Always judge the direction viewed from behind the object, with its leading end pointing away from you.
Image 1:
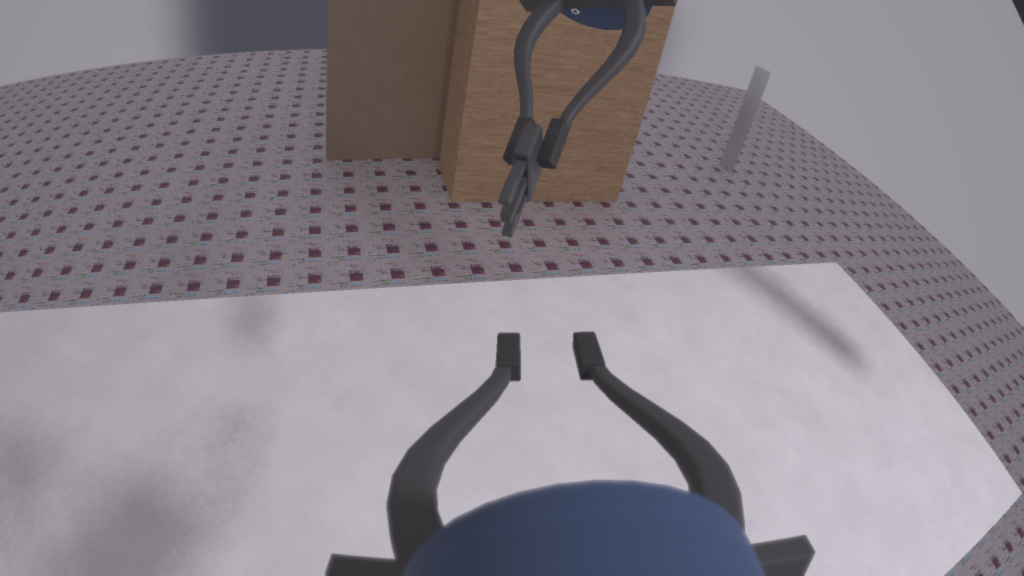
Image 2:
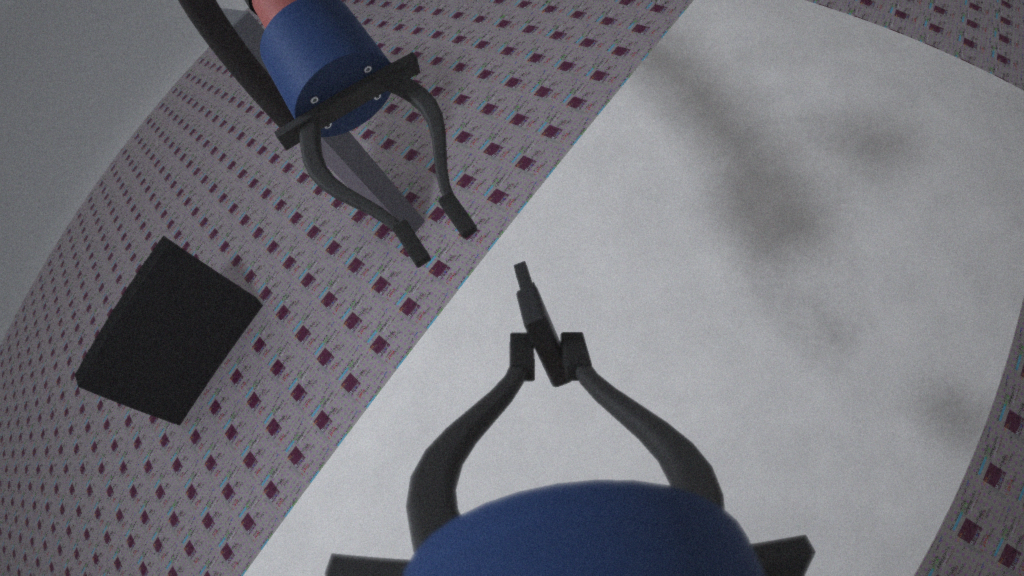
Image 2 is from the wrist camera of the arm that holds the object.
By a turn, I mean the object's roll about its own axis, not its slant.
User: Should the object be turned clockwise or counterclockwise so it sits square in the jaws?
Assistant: Clockwise

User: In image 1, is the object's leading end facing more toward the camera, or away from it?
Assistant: Toward

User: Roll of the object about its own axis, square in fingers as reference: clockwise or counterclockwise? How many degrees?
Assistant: 20° counterclockwise
